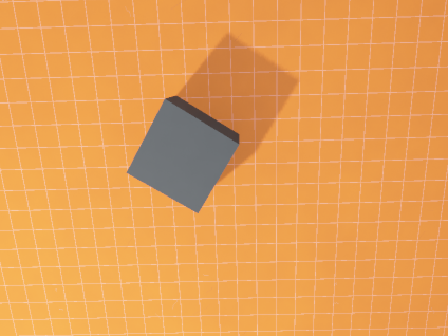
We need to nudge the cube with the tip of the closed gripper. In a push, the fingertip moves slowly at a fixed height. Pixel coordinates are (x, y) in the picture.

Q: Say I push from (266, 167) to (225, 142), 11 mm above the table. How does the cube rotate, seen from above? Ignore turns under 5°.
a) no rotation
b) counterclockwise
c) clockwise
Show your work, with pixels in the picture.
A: In the picture, it goes mostly left.
The center of mass is at (186, 152). Projected to the push's height, it's at (189, 148).
The push's line passes above the center of mass.
Pushing left, above the center of mass, turns it counterclockwise.
Answer: b
